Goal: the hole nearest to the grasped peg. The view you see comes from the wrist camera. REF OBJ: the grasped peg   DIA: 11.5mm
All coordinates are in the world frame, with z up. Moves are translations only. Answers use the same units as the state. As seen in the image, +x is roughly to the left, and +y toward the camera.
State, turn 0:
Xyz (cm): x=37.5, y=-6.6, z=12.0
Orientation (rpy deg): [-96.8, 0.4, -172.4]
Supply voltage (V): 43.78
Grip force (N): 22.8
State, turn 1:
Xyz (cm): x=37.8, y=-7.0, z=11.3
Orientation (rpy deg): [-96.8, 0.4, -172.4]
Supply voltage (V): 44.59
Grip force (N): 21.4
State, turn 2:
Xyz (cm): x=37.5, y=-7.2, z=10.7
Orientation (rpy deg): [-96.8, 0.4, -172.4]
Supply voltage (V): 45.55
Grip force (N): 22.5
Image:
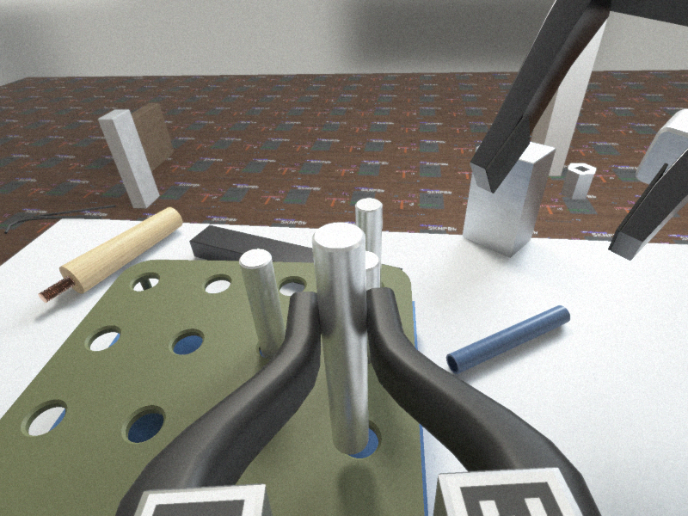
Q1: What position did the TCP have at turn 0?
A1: x=37.5, y=-6.6, z=12.0
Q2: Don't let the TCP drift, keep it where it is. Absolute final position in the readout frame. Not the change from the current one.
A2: x=37.5, y=-7.2, z=10.7
